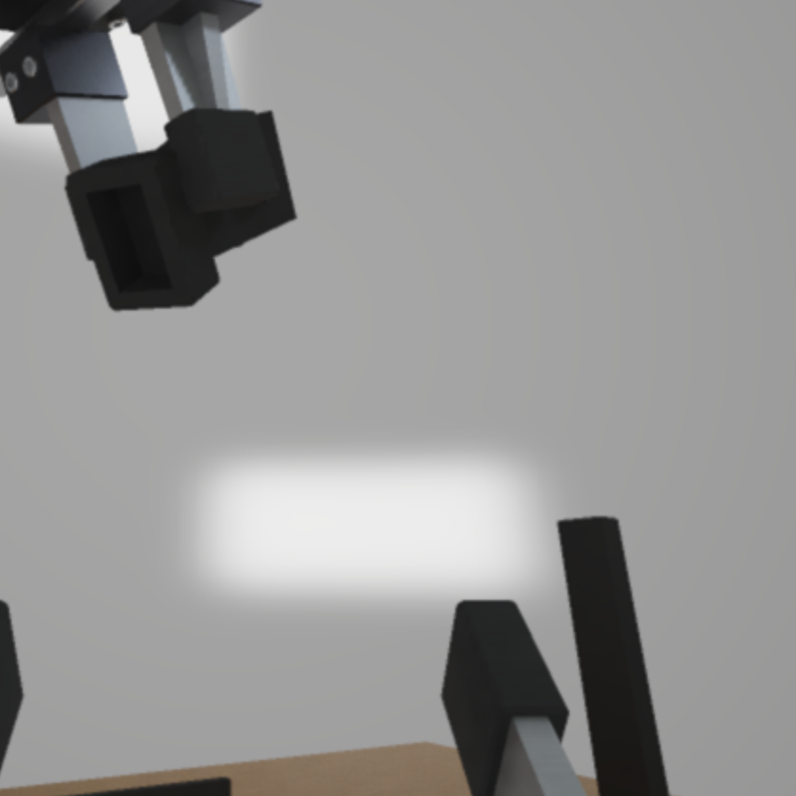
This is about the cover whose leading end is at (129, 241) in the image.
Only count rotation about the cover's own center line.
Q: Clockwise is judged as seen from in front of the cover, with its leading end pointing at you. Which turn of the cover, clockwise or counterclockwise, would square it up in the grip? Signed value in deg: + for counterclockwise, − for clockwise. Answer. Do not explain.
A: 15

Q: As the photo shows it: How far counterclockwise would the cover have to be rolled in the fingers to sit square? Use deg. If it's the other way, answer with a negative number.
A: 15

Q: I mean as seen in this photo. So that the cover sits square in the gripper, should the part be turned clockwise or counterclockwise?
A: Counterclockwise
